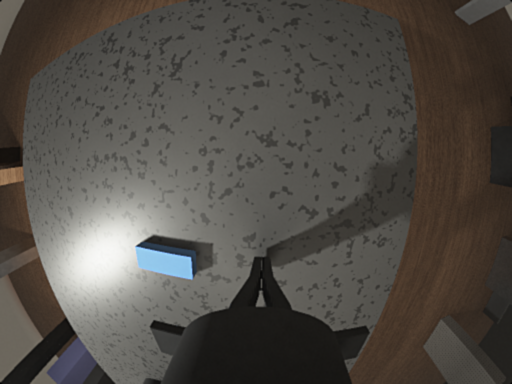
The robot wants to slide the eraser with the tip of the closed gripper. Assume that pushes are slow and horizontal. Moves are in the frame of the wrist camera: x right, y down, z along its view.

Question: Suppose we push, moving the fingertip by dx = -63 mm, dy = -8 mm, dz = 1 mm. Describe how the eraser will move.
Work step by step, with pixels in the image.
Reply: The push goes from (261, 266) to (185, 253).
In the image, it goes mostly left.
The center of mass is at (165, 260).
The push's line passes above the center of mass.
Pushing left, above the center of mass, turns it counterclockwise.
Answer: It slides, and turns counterclockwise by about 5° (seen from above).
